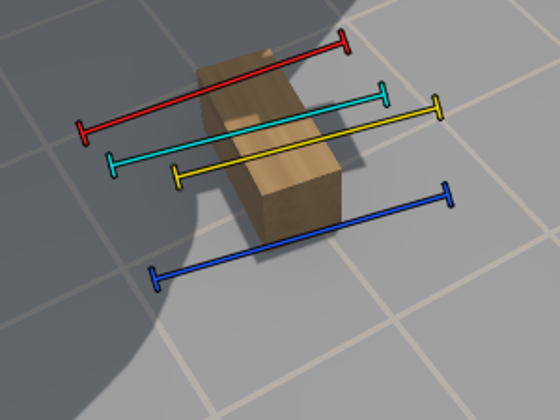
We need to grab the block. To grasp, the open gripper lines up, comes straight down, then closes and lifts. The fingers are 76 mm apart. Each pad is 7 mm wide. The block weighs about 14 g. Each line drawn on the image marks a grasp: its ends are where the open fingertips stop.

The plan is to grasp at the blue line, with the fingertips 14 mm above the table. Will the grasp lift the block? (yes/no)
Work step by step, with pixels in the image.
Open fingertips: (154, 279) and (447, 194)
Way in: clear.
Between the pads: nothing. They close 5 mm to the side of it.
Answer: no
